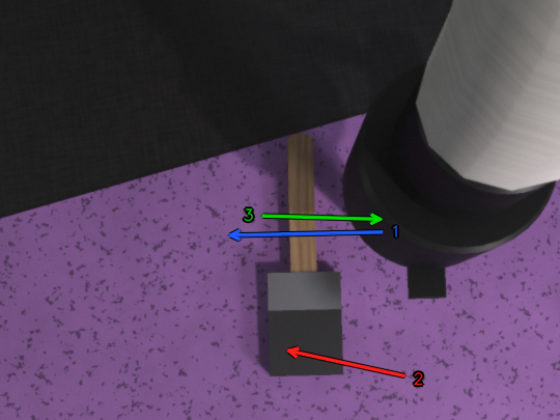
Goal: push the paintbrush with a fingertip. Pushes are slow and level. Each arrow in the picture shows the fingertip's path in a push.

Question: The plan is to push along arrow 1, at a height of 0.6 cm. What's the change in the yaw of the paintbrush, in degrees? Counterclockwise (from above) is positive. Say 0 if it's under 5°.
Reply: 43
